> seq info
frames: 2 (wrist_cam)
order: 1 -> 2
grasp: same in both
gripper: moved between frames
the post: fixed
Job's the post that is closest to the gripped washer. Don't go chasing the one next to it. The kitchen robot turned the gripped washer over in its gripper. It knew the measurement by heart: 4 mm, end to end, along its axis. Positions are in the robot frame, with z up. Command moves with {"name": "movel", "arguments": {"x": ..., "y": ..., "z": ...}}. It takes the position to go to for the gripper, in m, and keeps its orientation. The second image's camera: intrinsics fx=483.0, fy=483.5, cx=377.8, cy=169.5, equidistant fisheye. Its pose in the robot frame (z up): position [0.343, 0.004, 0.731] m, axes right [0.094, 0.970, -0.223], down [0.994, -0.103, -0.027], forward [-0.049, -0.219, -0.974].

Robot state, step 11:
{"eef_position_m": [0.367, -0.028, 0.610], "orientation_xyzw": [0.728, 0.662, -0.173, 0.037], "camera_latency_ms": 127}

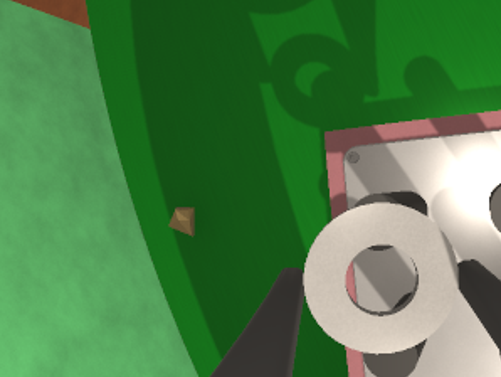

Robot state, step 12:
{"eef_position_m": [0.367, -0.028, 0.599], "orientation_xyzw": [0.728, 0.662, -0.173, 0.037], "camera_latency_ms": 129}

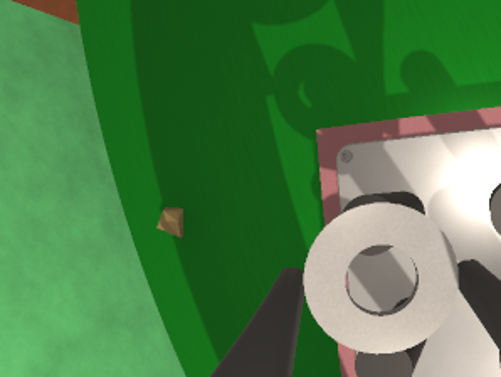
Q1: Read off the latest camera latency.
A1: 129 ms
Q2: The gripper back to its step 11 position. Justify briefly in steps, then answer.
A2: Now at [0.367, -0.028, 0.599]
Move by [0.000, 0.000, 0.011]
x: 0.367 + 0.000 = 0.367
y: -0.028 + 0.000 = -0.028
z: 0.599 + 0.011 = 0.610
Answer: {"name": "movel", "arguments": {"x": 0.367, "y": -0.028, "z": 0.610}}
